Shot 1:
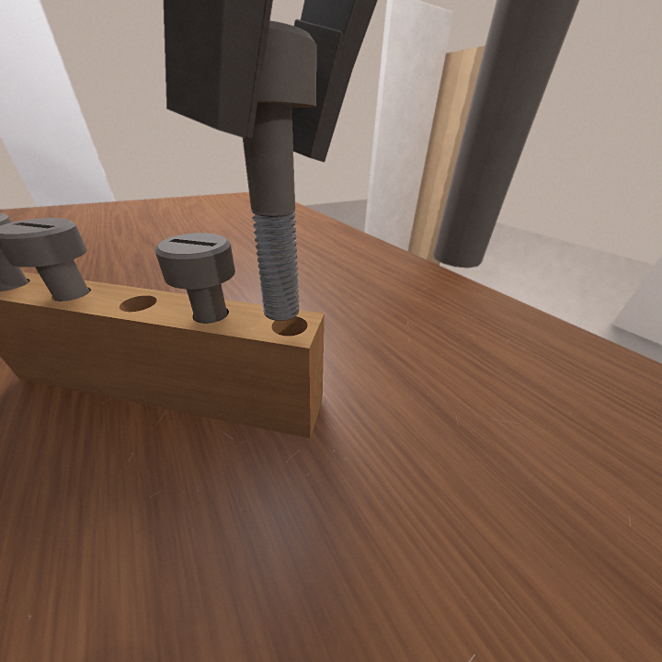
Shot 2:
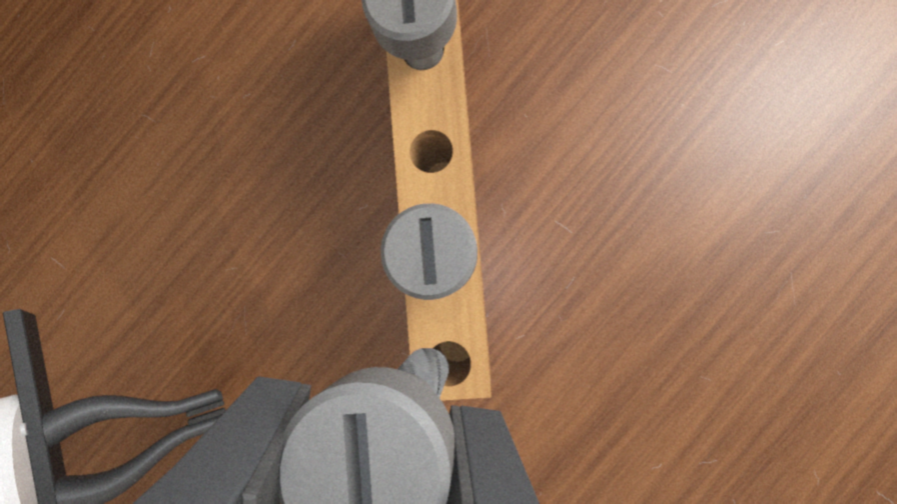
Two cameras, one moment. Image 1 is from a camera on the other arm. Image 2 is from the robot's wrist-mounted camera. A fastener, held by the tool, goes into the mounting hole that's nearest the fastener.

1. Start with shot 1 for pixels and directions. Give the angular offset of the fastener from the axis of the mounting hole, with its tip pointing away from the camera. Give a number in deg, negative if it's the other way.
0.0

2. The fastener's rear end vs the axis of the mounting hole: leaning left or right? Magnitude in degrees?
0.0 deg

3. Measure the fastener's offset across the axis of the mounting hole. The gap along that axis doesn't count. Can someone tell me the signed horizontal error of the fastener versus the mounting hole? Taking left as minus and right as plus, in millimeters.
-3.2 mm

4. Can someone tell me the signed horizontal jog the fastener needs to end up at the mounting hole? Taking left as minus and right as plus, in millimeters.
+3.2 mm

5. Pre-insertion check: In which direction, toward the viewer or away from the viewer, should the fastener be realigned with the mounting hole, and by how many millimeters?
Away from the viewer, 6.1 mm

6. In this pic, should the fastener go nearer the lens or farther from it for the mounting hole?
Farther
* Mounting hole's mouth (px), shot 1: (289, 325)
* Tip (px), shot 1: (281, 312)
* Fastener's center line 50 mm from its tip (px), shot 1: (271, 187)
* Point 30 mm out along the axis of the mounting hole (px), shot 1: (286, 267)
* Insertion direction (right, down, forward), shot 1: [-0.03, 0.81, 0.58]
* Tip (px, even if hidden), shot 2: (427, 369)
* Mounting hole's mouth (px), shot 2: (448, 363)
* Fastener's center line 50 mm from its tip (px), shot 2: (400, 410)
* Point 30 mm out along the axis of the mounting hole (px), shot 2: (440, 382)
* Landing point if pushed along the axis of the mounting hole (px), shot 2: (430, 362)
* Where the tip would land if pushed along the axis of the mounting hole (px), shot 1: (283, 333)
